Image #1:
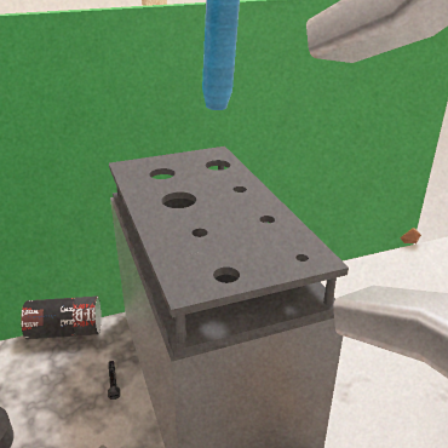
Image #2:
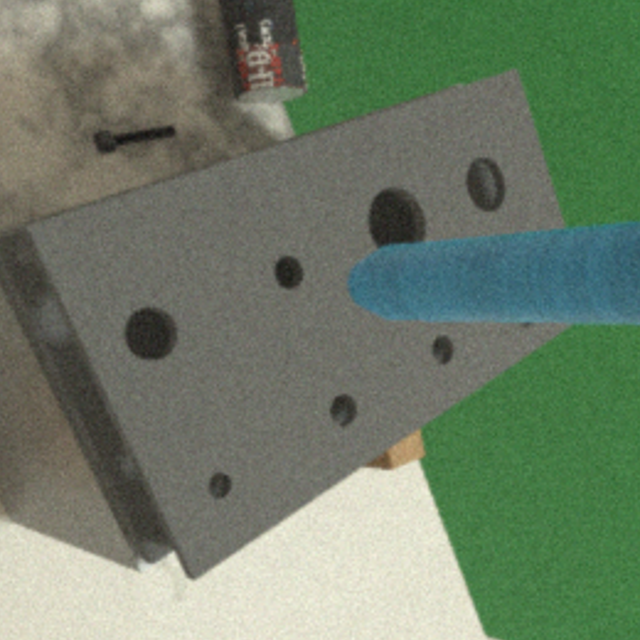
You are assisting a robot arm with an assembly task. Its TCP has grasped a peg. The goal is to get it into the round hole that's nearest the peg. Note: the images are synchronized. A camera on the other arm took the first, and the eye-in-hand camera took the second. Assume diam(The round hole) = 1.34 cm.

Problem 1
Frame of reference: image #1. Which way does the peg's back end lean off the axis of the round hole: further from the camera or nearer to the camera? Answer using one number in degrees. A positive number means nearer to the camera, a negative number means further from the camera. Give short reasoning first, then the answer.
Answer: If it were straight, the peg would be seen about 73° from end-on
It's seen about 70° from end-on
Its back end leans 73 - 70 = 3° nearer to the camera, so its tip points further from the camera
=> 3
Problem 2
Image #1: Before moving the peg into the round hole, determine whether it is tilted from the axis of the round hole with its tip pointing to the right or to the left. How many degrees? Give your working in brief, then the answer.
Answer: Tip at x=216, y=106
30 mm back along its center line: x=220, y=32
If it were straight, that would be at x=215, y=31
The difference has a component of 5.1 px to the right
At about 2.58 px/mm, that's 5.1 / 2.58 = 2.0 mm
Its back end leans asin(2.0 / 30) = 4° that way, so its tip points to the left
=> left, 4°
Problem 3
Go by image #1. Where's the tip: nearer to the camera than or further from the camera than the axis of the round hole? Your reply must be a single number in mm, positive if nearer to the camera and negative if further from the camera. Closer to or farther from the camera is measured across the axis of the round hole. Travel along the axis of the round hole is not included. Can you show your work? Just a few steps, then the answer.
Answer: Image #1: tip at x=216, y=106, round hole at x=226, y=274
Image #2: tip at x=368, y=283, round hole at x=151, y=333
Let g be the gap along the axis, d the offset away from image #1's camera, and s the offset to the right in image #1
s ≈ -4.7 mm
In image #1 it looks 70.2 mm out along the axis: 0.8 g + 0.6 d + 0.01 s = 70.2
In image #2 it looks 36.3 mm out along the axis: 0.39 g + 0.92 d - 0.05 s = 36.3
Solving: g = 85.6 mm, d = 2.9 mm
=> -2.9
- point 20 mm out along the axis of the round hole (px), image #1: x=226, y=241
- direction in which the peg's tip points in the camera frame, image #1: [-0.05, 0.83, 0.55]
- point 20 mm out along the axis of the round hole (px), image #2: x=187, y=329
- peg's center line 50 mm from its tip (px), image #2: x=584, y=275
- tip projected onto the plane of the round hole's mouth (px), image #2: x=160, y=314
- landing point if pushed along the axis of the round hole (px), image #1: x=217, y=271
